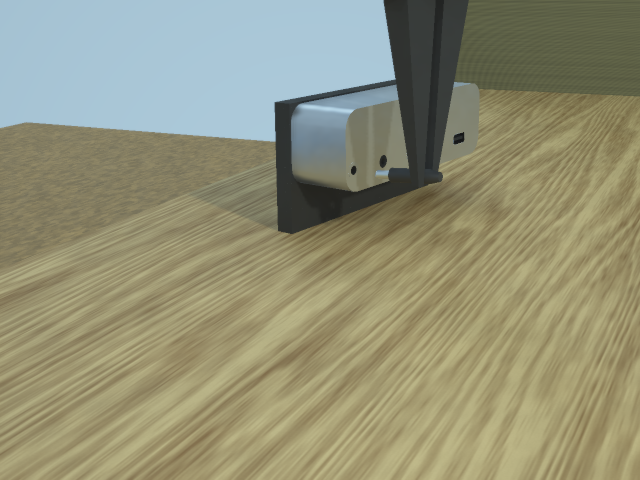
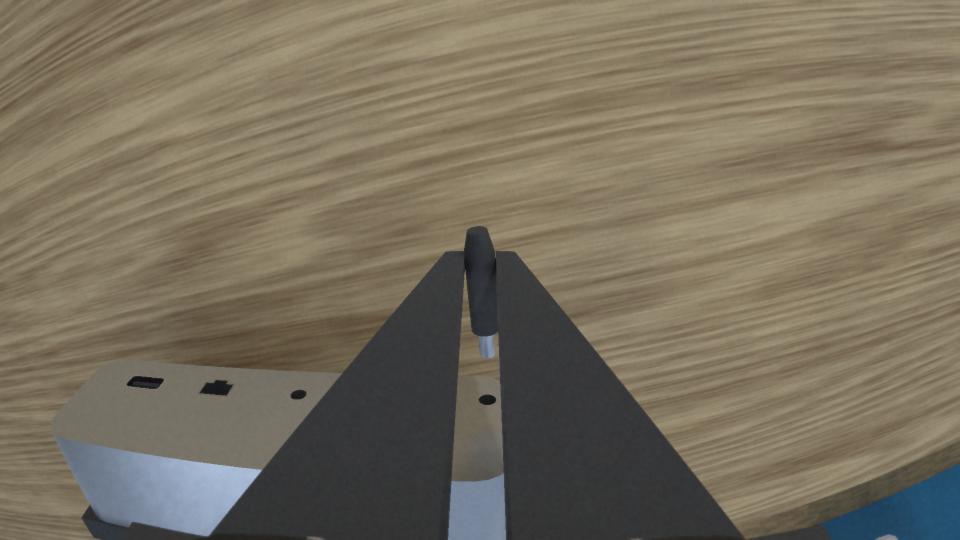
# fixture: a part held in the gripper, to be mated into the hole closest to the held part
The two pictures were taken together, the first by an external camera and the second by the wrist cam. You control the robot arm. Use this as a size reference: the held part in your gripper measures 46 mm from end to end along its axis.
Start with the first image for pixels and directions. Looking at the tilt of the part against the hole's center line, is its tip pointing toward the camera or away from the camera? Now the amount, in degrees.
toward, 3 degrees
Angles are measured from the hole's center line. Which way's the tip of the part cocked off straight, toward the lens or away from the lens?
Toward
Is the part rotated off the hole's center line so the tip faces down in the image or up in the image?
down
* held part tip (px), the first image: (376, 174)
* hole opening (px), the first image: (353, 170)
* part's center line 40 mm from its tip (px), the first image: (432, 176)
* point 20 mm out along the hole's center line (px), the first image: (378, 174)
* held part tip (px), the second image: (488, 355)
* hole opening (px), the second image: (487, 399)
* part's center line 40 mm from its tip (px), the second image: (478, 247)
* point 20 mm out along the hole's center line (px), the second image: (487, 352)
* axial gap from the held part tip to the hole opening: 19 mm
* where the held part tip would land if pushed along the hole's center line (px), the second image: (487, 399)
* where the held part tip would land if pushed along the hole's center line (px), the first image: (353, 170)
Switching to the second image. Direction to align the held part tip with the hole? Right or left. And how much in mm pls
0 mm
